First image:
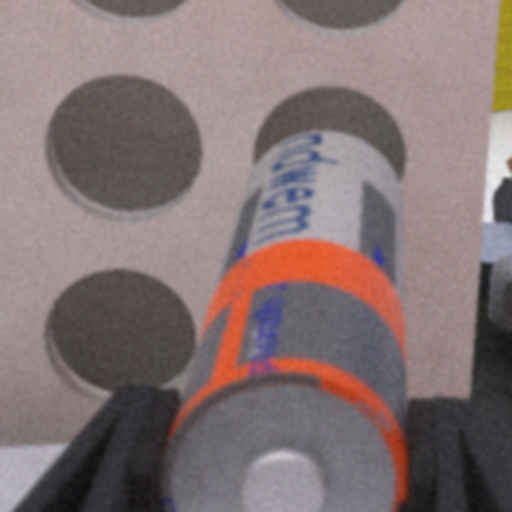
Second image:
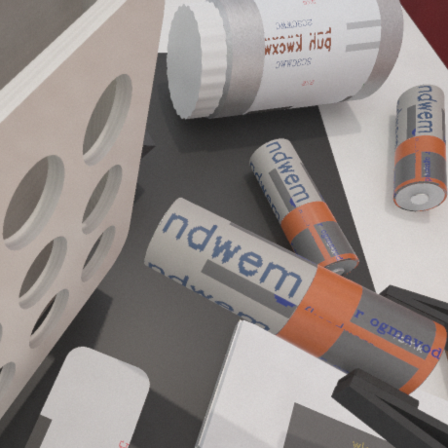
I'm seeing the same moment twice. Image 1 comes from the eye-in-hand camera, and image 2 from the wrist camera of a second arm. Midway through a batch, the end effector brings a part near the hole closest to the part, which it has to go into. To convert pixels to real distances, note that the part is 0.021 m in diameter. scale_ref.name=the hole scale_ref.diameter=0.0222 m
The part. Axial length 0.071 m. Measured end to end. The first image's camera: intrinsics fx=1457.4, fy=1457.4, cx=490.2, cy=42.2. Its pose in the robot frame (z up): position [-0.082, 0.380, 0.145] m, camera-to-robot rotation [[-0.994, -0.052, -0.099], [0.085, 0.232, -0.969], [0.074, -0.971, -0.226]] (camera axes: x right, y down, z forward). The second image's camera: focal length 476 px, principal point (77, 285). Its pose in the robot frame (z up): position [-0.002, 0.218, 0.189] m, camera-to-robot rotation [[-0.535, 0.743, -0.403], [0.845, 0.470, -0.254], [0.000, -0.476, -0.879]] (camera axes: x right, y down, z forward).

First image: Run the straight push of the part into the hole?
Yes. It's lined up and straight, so guide it straight in.
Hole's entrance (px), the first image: (330, 159)
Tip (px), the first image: (323, 206)
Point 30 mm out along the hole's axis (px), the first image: (319, 234)
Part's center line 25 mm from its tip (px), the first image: (313, 280)
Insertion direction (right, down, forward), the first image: [-0.06, -0.23, 0.97]
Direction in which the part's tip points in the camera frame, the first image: [-0.06, -0.23, 0.97]
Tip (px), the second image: (162, 231)
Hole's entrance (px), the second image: (102, 200)
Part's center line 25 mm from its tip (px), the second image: (244, 273)
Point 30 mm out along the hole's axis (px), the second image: (195, 248)
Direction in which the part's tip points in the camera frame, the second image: [-0.83, -0.49, 0.26]
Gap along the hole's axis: 19.7 mm
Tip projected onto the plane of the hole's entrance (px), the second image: (102, 200)
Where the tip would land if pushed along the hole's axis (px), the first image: (330, 159)
